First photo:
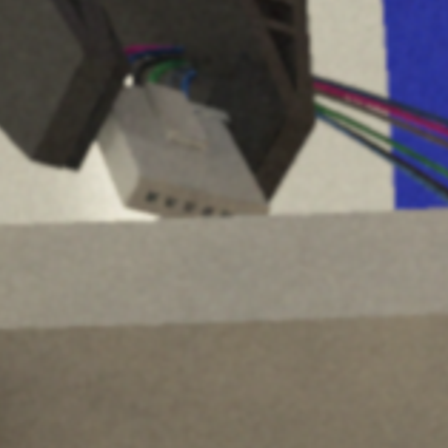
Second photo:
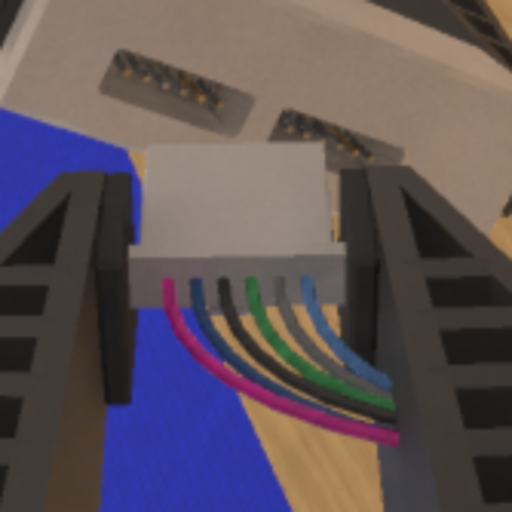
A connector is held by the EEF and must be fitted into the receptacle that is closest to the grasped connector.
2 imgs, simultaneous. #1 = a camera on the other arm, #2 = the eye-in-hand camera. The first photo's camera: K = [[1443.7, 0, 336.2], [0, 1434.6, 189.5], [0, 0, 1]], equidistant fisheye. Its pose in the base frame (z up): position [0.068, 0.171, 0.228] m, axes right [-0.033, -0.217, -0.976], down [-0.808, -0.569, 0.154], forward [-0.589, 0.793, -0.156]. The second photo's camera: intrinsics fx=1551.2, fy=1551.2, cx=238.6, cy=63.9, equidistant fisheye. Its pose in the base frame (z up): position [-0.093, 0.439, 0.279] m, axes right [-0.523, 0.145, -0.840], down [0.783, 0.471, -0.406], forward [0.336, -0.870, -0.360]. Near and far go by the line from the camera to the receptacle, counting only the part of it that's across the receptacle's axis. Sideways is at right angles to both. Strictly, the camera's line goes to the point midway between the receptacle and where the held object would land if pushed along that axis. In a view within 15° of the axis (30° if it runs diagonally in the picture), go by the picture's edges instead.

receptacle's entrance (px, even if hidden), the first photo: (192, 283)
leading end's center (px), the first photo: (198, 209)
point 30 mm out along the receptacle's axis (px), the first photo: (202, 163)
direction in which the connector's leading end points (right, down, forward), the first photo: [0.35, 0.57, -0.75]
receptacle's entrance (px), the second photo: (178, 94)
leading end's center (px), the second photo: (235, 163)
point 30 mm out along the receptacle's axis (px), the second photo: (283, 221)
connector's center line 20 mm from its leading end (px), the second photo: (237, 270)
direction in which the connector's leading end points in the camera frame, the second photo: [-0.01, -0.43, 0.90]
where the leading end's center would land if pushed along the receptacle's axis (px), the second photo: (178, 94)
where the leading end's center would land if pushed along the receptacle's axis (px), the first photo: (192, 283)
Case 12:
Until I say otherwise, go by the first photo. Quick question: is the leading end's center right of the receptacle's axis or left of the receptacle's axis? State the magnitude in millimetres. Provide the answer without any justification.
0 mm
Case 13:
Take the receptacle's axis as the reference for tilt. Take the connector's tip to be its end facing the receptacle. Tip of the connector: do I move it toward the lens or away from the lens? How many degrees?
Toward the lens, 9°
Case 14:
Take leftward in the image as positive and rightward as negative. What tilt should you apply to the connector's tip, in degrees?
19°
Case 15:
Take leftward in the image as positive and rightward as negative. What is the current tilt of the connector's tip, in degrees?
-19°
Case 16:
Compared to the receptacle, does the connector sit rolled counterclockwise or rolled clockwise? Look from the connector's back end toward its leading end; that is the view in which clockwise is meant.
counterclockwise
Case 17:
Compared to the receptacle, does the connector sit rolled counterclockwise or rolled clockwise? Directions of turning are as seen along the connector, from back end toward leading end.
counterclockwise
